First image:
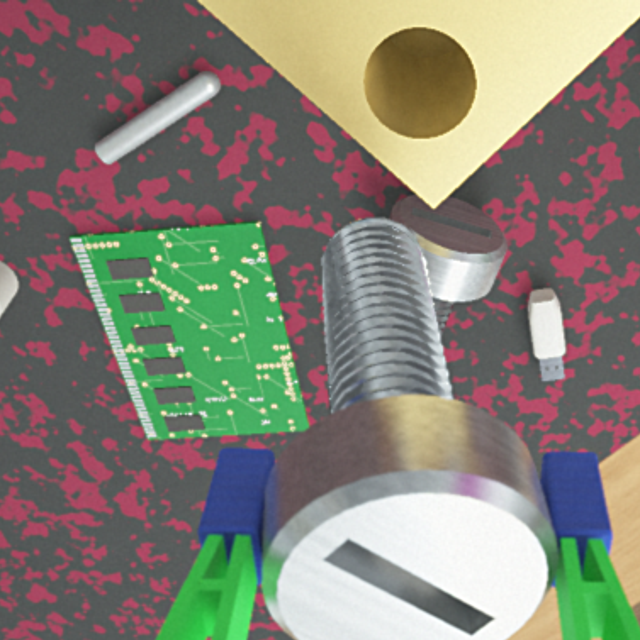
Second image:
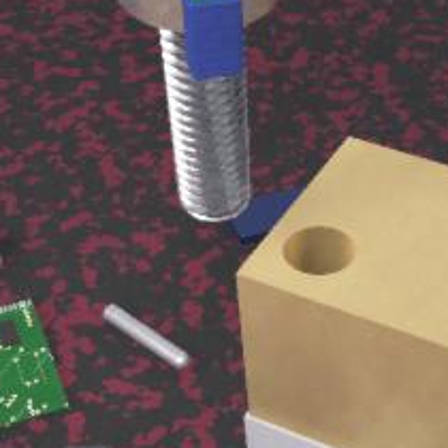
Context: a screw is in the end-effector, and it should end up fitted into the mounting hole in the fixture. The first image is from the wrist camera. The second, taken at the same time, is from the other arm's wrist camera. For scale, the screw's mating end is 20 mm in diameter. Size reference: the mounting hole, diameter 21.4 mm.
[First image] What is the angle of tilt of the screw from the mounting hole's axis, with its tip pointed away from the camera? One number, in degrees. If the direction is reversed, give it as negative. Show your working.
If it were straight, the screw would be seen about 31° from end-on
It's seen about 30° from end-on
Its rear end leans 31 - 30 = 1° nearer to the camera, so its tip points further from the camera
Final answer: 1
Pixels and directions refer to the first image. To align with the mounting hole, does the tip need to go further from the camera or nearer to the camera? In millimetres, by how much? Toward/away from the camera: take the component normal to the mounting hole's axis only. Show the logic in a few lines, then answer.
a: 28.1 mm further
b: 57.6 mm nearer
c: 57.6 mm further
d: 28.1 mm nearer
The first image: tip at (373, 261), mounting hole at (420, 85)
The second image: tip at (214, 197), mounting hole at (319, 250)
Let g be the gap along the axis, d the offset away from the first image's camera, and s the offset to the right in the first image
s ≈ -4.8 mm
In the first image it looks 32.8 mm out along the axis: 0.35 g + 0.94 d + 0.03 s = 32.8
In the second image it looks 14.4 mm out along the axis: 0.76 g - 0.1 d - 0.64 s = 14.4
Solving: g = 18.6 mm, d = 28.1 mm
Final answer: d
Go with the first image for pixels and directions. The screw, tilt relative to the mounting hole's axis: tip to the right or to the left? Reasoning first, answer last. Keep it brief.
Tip at (373, 261)
50 mm back along its center line: (393, 428)
If it were straight, that would be at (349, 430)
The difference has a component of 44.2 px to the right
At about 6.59 px/mm, that's 44.2 / 6.59 = 6.7 mm
Its rear end leans asin(6.7 / 50) = 8° that way, so its tip points to the left
Final answer: Left
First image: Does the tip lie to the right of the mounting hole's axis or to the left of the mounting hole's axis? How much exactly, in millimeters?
Left, 4.8 mm
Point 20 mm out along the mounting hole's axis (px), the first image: (416, 128)
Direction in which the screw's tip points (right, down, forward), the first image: [-0.12, -0.64, 0.76]
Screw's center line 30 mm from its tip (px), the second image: (208, 109)
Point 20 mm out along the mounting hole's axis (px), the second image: (318, 193)
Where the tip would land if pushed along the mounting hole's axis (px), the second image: (220, 249)
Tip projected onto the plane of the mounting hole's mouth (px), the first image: (379, 215)
